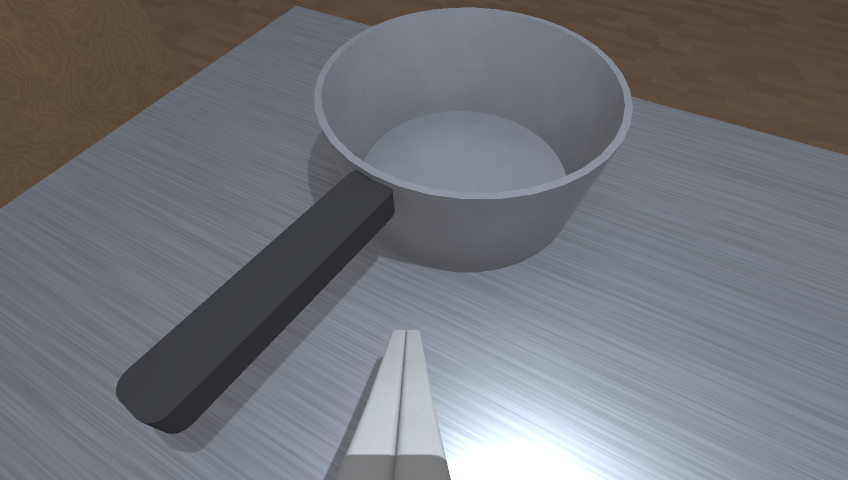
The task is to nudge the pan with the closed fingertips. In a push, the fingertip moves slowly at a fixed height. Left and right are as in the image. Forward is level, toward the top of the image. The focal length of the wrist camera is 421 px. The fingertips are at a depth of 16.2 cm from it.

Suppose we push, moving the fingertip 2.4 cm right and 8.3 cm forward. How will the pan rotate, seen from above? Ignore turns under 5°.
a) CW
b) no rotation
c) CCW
b

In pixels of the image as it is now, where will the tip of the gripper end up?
[458, 179]

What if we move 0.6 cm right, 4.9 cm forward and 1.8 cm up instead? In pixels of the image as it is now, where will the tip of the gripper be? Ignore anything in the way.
[421, 208]
